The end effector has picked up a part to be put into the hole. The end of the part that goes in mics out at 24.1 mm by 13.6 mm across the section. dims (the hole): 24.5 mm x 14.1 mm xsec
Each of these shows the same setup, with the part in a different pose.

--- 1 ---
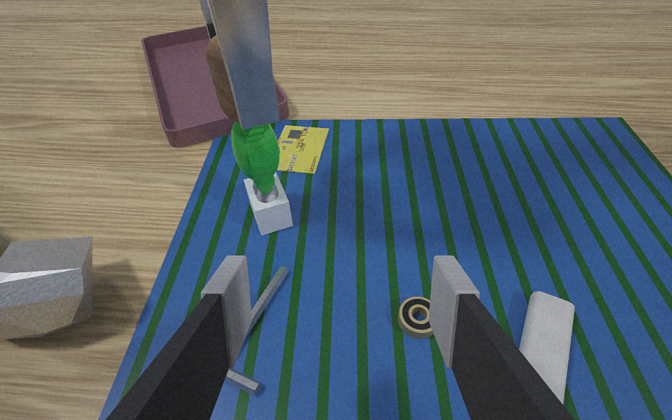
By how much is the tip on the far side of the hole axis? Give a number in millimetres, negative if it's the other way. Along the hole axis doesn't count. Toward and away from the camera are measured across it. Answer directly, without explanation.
0
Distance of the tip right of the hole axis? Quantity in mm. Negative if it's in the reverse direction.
0
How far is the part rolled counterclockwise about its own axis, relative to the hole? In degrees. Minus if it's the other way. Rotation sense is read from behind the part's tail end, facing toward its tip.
0
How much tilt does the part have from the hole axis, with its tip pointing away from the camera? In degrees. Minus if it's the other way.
0
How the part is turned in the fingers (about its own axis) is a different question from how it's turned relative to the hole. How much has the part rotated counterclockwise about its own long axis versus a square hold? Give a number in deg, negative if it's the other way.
0

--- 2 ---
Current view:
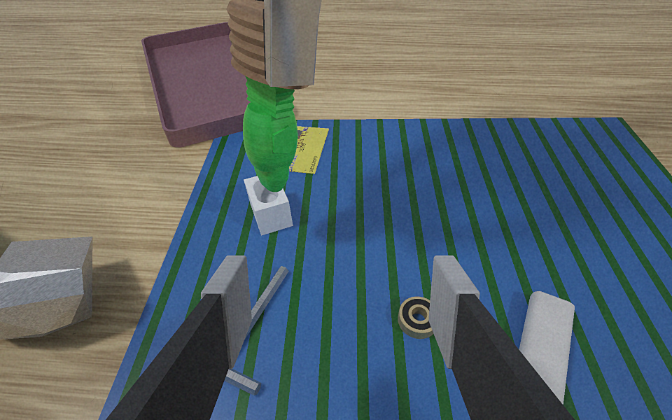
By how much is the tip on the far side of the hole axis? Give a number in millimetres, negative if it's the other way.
-27
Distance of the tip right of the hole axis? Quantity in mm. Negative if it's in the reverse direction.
4
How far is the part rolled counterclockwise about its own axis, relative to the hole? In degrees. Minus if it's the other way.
18
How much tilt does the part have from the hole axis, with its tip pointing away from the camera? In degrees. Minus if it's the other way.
-8
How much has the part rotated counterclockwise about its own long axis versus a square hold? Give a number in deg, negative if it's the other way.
18

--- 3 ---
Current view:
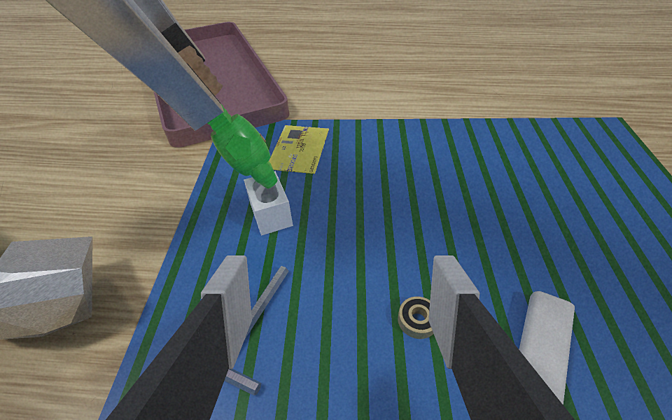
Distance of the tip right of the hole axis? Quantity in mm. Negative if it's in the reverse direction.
5
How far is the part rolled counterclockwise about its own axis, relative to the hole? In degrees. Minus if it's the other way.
0
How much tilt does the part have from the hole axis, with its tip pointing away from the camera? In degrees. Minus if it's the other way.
-20
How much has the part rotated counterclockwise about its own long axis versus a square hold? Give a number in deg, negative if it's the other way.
5

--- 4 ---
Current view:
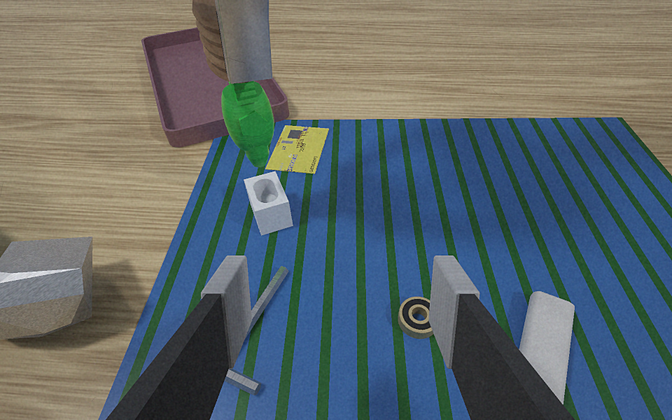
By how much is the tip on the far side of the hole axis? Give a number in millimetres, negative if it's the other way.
0
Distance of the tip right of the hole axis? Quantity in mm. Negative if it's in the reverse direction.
0
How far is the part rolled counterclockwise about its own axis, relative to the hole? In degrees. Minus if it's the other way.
0
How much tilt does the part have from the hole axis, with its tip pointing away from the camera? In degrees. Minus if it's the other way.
0
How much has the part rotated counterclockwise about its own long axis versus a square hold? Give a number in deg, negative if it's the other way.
0

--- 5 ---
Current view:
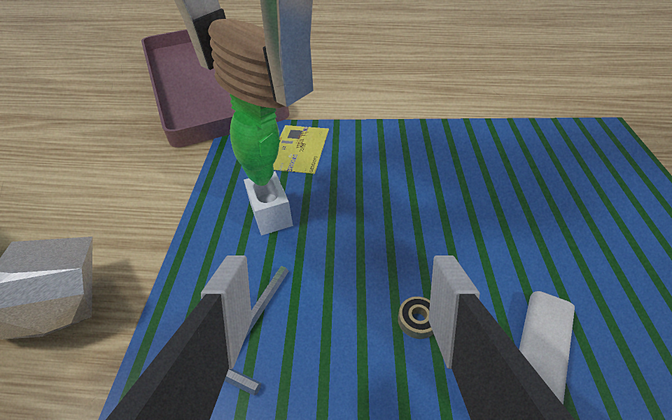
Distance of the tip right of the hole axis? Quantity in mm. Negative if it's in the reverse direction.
-3
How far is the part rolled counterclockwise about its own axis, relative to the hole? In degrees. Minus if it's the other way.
24
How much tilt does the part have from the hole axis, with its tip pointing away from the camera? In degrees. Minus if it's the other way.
0
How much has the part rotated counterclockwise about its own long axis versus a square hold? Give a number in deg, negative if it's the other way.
-2

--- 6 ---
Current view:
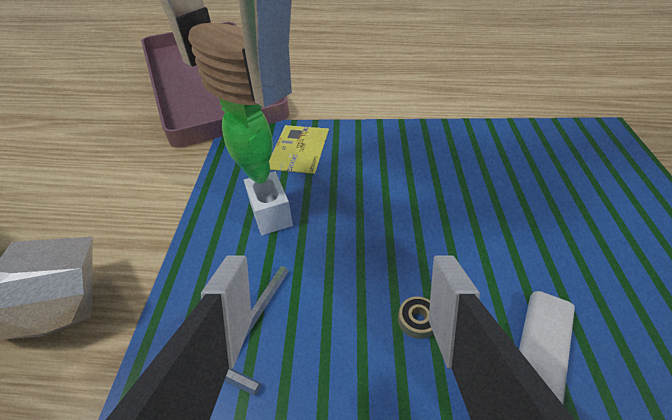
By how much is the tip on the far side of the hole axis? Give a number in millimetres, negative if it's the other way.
5
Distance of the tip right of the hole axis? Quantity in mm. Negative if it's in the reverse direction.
-3
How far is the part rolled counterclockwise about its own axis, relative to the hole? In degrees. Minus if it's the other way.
23
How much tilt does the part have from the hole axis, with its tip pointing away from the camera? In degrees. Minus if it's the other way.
-2
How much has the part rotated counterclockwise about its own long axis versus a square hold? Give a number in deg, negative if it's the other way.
-3

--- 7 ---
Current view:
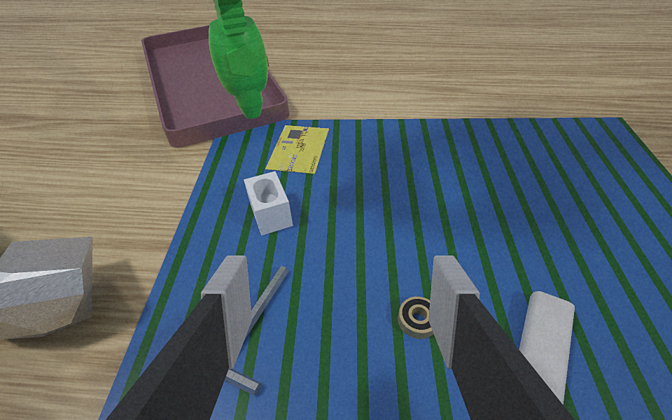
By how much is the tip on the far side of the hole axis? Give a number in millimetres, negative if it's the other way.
1
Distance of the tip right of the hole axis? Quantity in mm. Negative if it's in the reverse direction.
2
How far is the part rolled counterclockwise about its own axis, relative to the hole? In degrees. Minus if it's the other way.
-1
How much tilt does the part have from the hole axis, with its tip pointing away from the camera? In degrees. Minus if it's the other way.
-2
